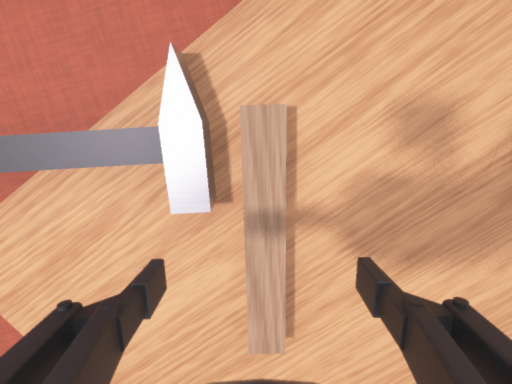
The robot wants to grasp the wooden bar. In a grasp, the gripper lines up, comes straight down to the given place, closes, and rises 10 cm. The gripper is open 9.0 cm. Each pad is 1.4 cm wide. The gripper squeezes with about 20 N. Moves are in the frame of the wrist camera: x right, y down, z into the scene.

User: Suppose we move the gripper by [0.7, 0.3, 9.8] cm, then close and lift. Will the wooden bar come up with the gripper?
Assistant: Yes

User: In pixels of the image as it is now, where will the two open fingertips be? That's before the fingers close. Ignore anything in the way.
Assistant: [212, 243] and [321, 242]

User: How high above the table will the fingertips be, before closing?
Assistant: 1.7 cm

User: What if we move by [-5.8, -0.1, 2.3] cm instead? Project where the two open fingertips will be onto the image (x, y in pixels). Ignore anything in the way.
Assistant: [76, 260] and [237, 259]

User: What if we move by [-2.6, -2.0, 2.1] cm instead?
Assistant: [130, 227] and [294, 225]
